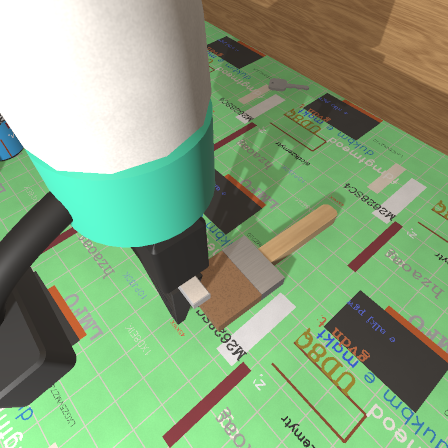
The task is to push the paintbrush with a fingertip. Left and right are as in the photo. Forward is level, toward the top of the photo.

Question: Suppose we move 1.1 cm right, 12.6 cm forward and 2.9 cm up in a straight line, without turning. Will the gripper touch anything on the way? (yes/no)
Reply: no
